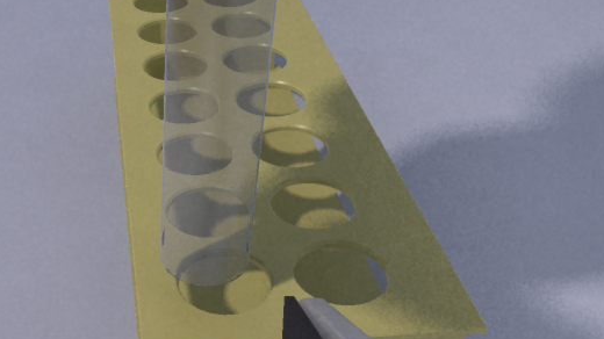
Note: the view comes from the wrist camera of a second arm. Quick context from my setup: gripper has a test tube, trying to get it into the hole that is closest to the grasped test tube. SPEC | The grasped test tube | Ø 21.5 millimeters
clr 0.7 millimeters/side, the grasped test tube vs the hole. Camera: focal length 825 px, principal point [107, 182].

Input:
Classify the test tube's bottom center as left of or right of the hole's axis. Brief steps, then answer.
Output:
Bottom at [204, 259], hole at [224, 280]
Gap along the axis ≈ 7.7 mm
Pushed straight in, it lands at [204, 282]
Its miss has a component of 20.3 px left
Scale that way ≈ 4.05 px/mm
Offset = 20.3 / 4.05 = 5.0 mm
=> left
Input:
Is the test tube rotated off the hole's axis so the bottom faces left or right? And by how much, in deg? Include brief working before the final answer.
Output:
Bottom at [204, 259]
50 mm back along its center line: [216, 76]
If it were straight, that would be at [203, 77]
The difference has a component of 12.4 px right
At about 4.84 px/mm, that's 12.4 / 4.84 = 2.6 mm
Its upper end leans asin(2.6 / 50) = 3° that way, so its bottom points left
=> 3 degrees left
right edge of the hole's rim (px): [271, 281]
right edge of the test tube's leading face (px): [244, 261]
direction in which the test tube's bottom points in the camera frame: [0.02, 0.82, 0.58]
